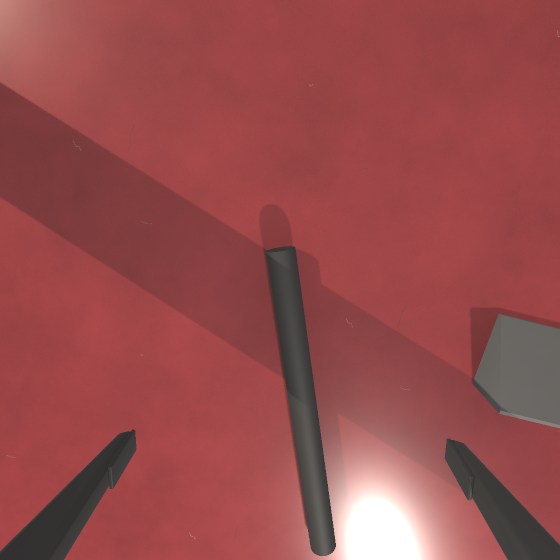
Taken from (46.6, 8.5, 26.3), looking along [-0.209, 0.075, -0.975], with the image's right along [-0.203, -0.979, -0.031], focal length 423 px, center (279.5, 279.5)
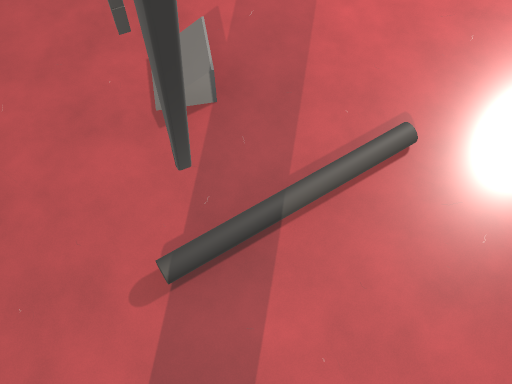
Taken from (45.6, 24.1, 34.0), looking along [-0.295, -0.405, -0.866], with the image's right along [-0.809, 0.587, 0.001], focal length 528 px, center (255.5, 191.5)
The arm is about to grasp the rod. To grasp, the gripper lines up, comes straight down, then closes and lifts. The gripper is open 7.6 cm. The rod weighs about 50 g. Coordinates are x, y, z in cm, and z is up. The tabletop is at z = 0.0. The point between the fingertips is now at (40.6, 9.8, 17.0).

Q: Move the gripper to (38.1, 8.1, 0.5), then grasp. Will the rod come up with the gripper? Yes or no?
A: Yes

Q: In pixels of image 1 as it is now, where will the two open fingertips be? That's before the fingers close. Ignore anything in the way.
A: (264, 317) and (384, 320)
